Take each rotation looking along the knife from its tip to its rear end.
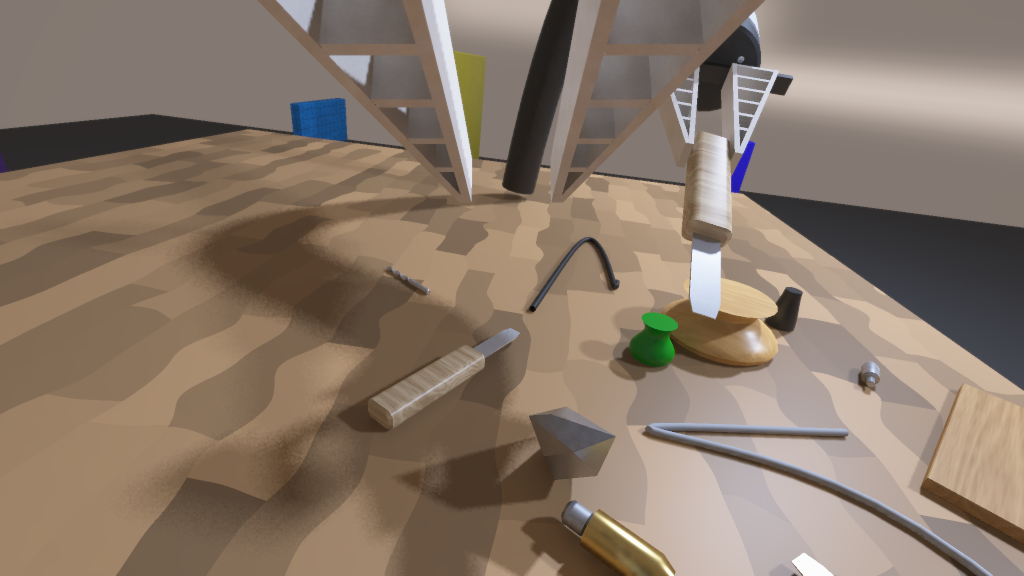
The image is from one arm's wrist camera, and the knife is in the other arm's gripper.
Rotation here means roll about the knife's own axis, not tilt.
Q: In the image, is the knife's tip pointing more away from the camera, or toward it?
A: toward
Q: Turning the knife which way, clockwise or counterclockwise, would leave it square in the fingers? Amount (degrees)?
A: 6 degrees counterclockwise
